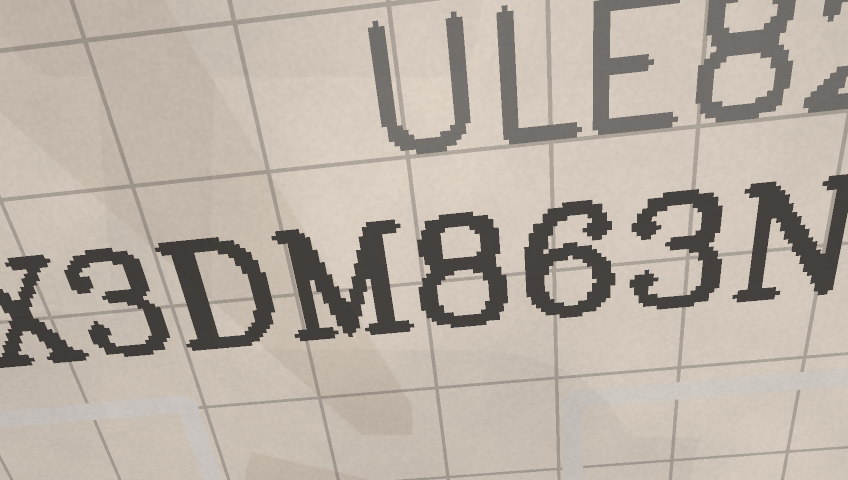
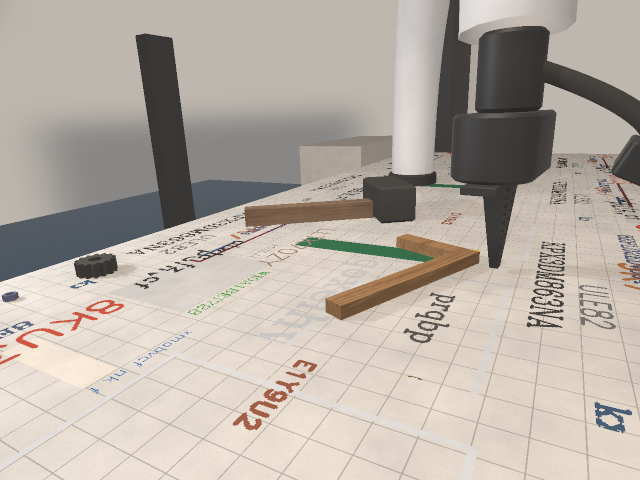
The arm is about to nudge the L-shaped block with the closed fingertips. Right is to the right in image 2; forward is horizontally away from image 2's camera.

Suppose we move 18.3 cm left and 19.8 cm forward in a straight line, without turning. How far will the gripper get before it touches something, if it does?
About 1.8 cm
